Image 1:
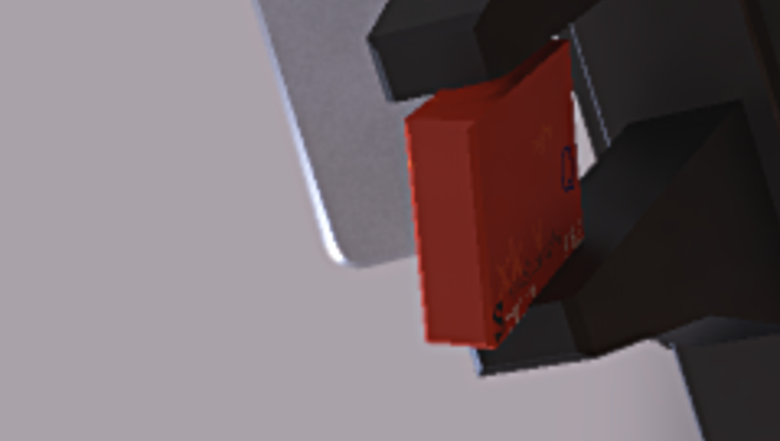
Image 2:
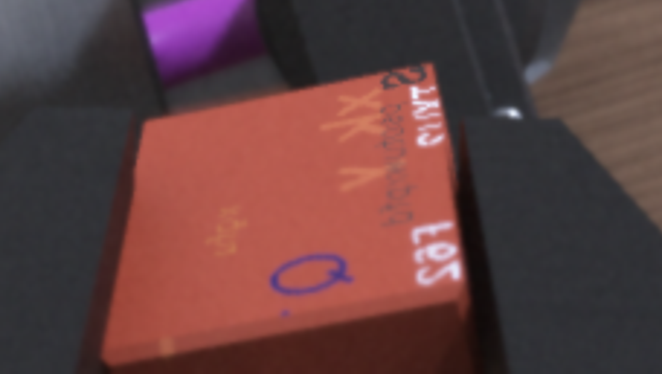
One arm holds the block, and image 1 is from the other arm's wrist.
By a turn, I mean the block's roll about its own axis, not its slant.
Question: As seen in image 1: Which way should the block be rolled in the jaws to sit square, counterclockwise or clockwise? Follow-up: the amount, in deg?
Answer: 13.9° counterclockwise

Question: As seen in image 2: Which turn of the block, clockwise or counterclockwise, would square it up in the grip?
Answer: clockwise

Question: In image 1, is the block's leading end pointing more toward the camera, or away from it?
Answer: toward
